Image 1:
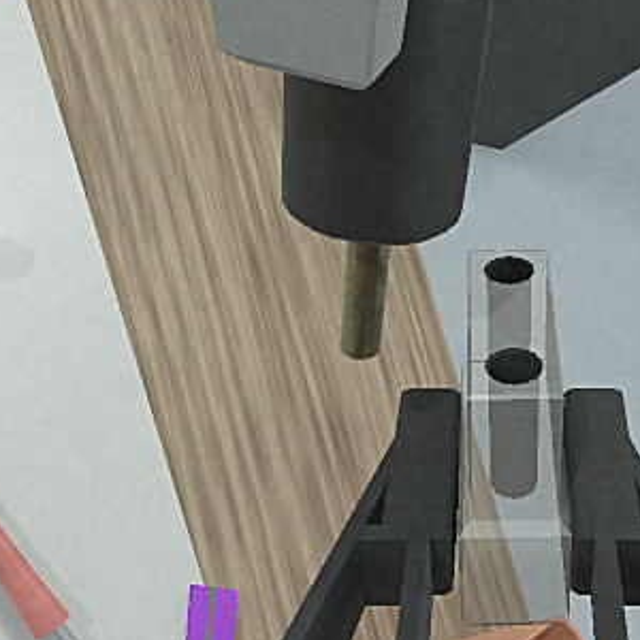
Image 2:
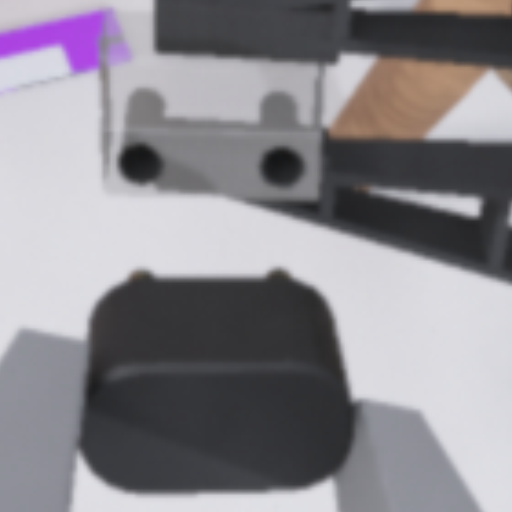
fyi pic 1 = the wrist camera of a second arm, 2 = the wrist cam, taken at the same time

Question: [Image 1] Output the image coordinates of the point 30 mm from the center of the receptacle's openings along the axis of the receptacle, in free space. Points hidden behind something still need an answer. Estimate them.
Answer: [511, 70]

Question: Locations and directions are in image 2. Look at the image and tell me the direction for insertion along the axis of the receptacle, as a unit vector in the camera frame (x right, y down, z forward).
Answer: [-0.07, -0.65, 0.76]

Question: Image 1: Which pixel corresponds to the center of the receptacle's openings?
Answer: [511, 314]

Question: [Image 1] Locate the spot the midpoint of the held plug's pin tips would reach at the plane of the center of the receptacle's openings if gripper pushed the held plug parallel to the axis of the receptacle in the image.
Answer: [369, 315]

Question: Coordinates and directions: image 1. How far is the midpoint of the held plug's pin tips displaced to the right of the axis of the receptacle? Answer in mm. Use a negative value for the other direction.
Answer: -16.5

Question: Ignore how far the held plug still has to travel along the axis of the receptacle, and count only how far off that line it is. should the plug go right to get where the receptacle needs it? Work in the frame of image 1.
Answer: yes

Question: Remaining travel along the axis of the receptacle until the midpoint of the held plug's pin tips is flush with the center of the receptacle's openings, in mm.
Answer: 2.6 mm

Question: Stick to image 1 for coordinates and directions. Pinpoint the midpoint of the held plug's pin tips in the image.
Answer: [367, 297]

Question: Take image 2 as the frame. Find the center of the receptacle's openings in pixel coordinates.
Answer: [211, 166]

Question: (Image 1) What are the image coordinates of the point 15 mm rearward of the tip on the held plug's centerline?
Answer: [377, 184]

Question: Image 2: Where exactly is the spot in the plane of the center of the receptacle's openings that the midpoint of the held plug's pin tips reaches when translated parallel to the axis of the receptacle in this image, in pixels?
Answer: [210, 270]

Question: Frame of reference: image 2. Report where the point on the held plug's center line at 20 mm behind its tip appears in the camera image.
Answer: [213, 344]

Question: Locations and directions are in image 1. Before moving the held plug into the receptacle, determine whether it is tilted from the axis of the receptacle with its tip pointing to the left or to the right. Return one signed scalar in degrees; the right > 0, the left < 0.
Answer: -9

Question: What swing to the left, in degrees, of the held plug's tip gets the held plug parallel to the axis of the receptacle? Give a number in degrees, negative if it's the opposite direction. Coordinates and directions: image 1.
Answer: -9

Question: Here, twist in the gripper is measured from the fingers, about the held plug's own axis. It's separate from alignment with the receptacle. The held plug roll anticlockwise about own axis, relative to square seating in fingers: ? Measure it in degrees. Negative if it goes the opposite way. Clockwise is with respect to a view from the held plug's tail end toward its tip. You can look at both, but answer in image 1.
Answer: 14

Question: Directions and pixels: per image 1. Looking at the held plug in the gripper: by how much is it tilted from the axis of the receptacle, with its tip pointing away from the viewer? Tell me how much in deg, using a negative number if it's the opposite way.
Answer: 2

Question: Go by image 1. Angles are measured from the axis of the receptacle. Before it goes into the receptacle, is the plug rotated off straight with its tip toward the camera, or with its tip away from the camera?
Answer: It's rotated with its tip away from the camera.

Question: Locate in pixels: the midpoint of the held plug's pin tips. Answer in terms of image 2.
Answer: [210, 280]

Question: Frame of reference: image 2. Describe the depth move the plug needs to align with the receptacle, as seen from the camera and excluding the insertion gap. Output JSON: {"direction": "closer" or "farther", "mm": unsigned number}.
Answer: {"direction": "closer", "mm": 16.5}
